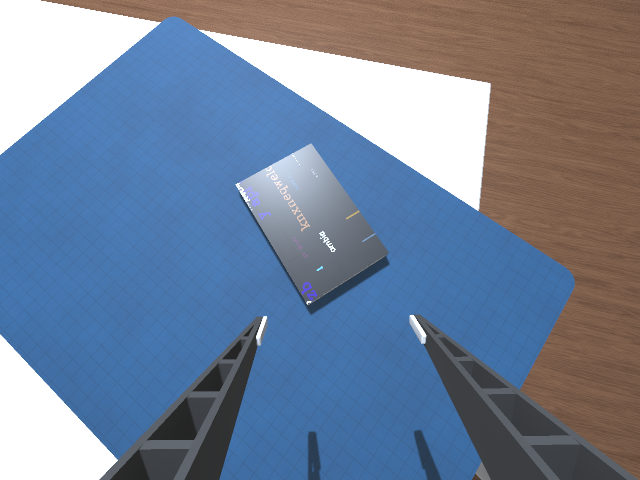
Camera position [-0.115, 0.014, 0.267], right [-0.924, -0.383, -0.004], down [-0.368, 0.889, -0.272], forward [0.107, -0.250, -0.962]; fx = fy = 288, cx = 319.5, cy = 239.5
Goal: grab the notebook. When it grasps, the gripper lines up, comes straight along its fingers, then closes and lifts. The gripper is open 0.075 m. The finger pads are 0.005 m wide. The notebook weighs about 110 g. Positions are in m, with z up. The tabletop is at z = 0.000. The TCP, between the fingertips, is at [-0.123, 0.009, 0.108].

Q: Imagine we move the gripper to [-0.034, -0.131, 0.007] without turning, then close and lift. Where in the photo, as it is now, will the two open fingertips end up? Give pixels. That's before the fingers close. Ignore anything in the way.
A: [264, 154] and [338, 153]

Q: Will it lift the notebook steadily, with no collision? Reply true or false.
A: false

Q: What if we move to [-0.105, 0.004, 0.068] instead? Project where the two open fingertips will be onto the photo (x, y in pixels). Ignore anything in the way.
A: [256, 302] and [367, 301]

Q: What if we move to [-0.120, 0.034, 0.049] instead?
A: [263, 352] and [369, 351]
